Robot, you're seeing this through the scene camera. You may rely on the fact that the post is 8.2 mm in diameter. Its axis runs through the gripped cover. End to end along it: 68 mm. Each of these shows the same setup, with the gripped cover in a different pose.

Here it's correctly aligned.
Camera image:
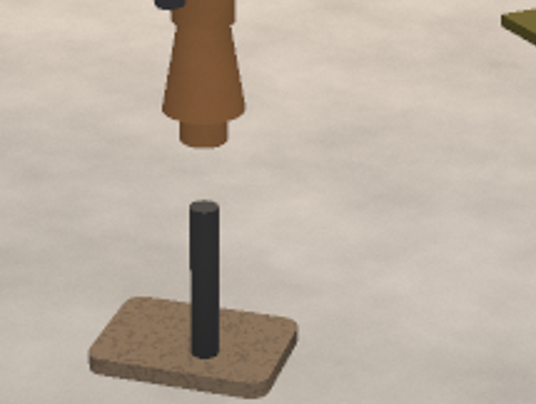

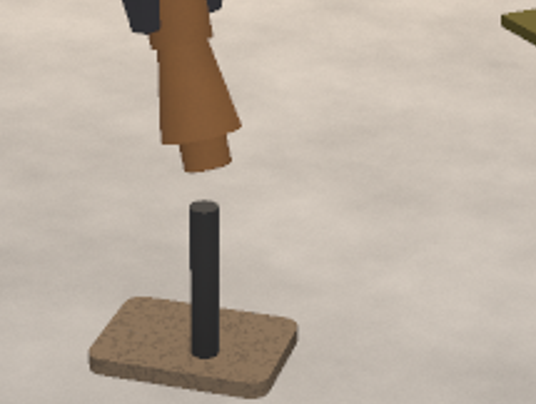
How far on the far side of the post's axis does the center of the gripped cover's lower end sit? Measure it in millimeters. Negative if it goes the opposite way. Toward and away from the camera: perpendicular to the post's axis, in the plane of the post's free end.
-1
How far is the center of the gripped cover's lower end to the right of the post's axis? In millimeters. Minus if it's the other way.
1
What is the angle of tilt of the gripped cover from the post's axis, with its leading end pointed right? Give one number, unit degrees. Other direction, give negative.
11.5
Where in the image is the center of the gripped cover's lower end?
(208, 166)
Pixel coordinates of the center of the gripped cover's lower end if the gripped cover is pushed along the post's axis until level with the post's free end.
(208, 208)
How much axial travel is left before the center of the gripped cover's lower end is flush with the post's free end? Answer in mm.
13 mm

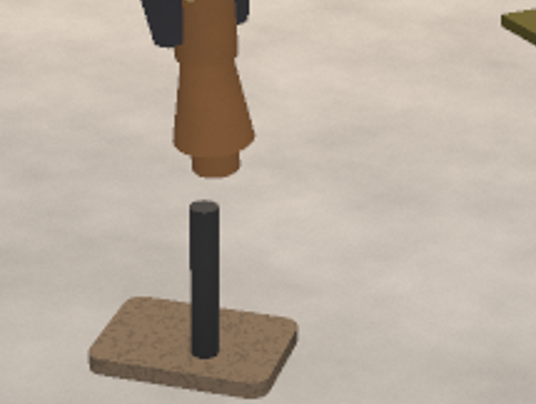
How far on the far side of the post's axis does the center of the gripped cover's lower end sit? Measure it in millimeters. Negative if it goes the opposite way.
4
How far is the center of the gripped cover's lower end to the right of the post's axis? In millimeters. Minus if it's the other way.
3
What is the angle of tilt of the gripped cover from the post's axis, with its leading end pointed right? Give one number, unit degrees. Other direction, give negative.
4.3
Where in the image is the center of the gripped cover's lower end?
(216, 167)
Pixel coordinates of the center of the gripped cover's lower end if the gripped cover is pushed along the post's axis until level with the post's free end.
(216, 200)
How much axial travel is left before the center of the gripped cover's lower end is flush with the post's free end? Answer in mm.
10 mm

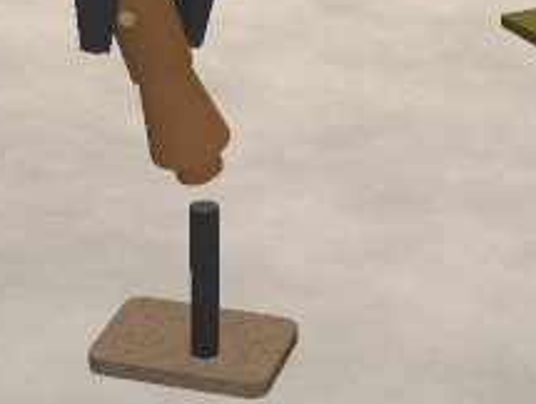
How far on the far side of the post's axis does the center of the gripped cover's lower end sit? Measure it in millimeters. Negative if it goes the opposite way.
-4
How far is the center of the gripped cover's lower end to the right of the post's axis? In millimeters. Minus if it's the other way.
-1
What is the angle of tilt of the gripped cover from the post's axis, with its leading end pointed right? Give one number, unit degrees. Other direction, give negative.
16.8
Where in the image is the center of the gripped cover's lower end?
(200, 171)
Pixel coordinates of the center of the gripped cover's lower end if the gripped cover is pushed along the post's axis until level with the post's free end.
(200, 212)
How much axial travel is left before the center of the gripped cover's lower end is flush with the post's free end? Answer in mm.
13 mm

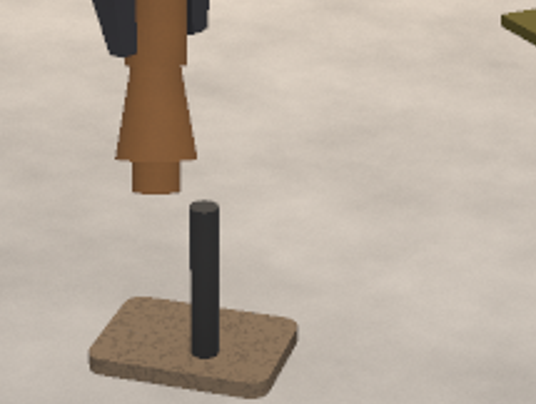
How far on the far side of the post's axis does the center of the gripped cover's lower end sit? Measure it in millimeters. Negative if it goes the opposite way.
0
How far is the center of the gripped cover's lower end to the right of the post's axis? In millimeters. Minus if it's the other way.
-13
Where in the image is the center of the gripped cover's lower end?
(156, 192)
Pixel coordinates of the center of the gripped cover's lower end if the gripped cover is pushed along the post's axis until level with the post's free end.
(156, 206)
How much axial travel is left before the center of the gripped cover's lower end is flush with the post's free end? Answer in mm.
5 mm

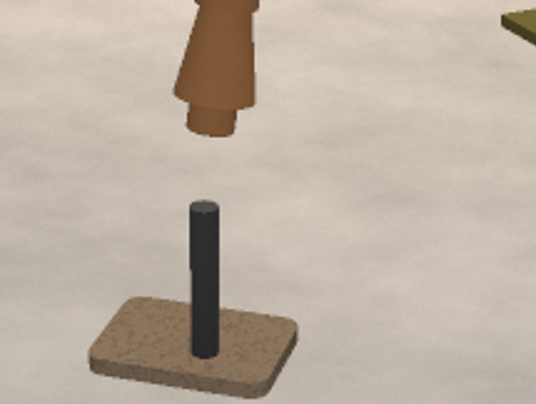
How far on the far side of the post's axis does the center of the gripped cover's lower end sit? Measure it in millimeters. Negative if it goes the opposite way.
-1
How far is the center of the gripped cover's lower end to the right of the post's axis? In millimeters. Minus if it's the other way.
2
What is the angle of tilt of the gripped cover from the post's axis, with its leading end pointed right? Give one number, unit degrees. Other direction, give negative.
-7.3
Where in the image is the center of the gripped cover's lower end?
(210, 129)
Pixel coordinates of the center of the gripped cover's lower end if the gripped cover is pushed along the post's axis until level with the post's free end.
(210, 208)
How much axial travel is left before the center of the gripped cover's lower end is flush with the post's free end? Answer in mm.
24 mm

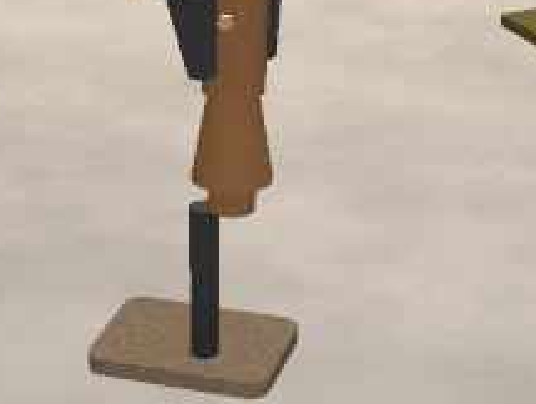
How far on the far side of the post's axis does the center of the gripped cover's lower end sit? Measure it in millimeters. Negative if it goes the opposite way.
-4
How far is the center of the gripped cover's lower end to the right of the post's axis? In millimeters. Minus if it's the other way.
8
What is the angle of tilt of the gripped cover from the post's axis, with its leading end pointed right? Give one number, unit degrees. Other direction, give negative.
-0.8
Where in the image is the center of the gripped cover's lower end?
(231, 208)
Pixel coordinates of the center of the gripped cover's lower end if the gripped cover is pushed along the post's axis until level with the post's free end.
(231, 211)
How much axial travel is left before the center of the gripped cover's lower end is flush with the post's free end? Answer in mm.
1 mm

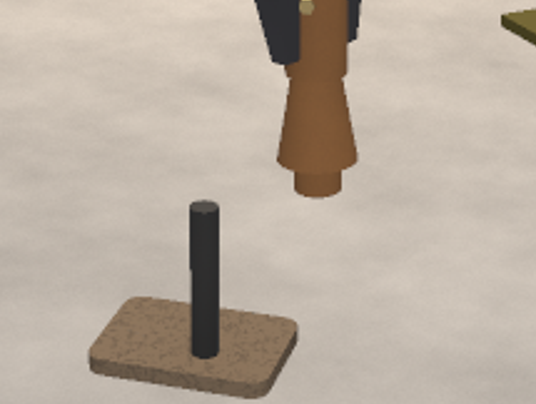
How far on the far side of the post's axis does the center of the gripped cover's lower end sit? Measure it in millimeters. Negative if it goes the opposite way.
10
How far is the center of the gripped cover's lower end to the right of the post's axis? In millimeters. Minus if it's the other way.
32
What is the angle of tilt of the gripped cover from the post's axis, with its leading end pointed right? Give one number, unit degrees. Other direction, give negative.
2.1
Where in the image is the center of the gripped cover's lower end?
(317, 189)
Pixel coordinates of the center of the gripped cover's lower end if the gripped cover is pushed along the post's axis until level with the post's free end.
(317, 191)
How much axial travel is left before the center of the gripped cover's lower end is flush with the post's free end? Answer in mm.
1 mm
